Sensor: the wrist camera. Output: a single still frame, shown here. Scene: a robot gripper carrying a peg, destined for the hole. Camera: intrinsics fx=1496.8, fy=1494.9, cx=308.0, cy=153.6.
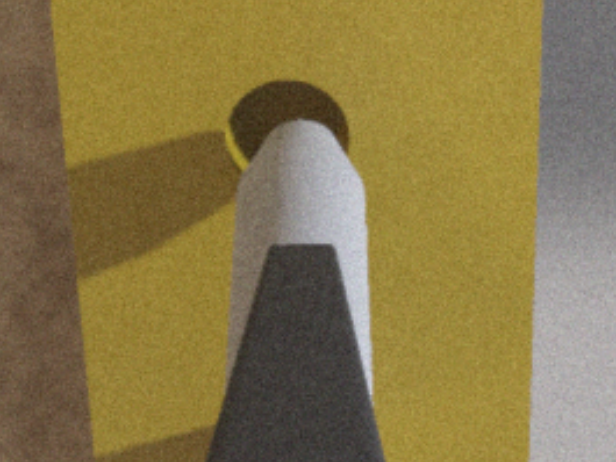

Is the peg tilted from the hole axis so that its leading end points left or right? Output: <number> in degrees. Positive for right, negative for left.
-1
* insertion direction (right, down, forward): [0.01, -0.37, 0.93]
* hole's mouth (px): [287, 138]
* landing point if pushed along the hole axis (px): [301, 137]
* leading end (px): [300, 148]
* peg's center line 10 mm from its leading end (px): [299, 230]
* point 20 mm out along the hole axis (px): [281, 239]
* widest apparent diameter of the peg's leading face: 71 px
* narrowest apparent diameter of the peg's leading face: 55 px
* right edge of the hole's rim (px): [349, 141]
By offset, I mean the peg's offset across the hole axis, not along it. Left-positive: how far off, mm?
-1.2 mm
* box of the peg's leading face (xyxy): [265, 120, 336, 175]
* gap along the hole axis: 2.4 mm
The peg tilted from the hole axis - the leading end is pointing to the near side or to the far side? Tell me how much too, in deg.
18° to the near side
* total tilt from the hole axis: 18°
